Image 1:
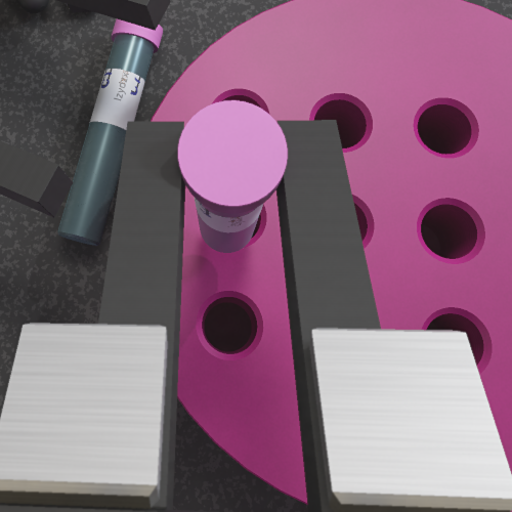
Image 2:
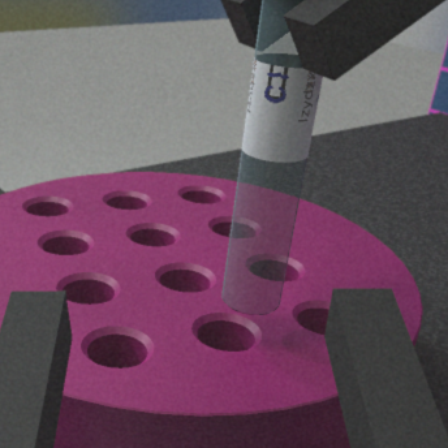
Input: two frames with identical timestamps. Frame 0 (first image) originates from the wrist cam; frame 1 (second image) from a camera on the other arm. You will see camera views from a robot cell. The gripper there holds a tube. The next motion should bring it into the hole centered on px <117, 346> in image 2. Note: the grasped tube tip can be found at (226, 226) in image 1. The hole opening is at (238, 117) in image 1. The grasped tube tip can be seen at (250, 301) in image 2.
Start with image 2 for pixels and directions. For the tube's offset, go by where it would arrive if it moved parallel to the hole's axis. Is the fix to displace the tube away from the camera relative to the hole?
No

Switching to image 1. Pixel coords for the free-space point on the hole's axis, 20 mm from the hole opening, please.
(240, 99)

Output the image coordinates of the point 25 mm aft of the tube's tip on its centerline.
(227, 213)

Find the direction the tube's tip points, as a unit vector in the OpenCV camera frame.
[0.09, 0.30, 0.95]

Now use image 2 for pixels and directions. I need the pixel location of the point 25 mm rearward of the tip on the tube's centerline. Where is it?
(262, 228)

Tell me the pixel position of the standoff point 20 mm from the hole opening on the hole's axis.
(120, 289)

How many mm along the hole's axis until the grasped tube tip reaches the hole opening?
12 mm

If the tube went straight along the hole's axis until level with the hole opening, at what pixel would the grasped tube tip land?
(245, 333)

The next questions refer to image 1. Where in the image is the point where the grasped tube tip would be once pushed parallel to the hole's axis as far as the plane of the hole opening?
(226, 231)
